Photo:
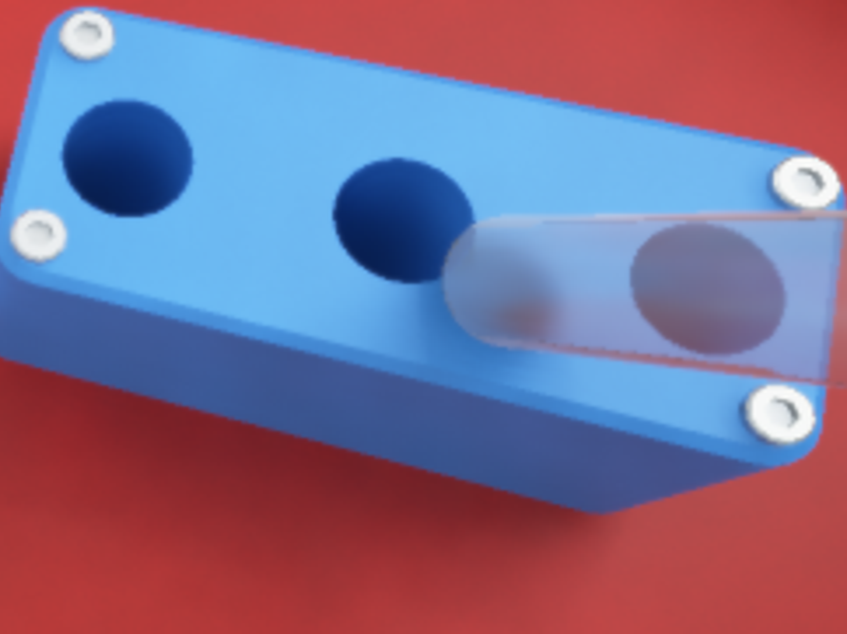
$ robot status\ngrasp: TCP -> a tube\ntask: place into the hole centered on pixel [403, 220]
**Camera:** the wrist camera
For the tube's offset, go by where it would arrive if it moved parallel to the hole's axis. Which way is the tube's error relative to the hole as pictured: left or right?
Right
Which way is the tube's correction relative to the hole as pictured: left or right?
Left
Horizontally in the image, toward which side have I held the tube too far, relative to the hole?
The right.
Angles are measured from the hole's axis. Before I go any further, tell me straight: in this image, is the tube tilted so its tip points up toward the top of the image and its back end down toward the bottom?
Yes
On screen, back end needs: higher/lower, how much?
Higher, 16.5°
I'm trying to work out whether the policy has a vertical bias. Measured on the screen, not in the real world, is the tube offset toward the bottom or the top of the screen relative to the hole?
Bottom
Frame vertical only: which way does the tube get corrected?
Toward the top
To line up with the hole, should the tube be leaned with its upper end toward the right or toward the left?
Its upper end should be leaned toward the left.
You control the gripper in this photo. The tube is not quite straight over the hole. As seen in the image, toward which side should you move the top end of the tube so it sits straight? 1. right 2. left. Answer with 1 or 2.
2
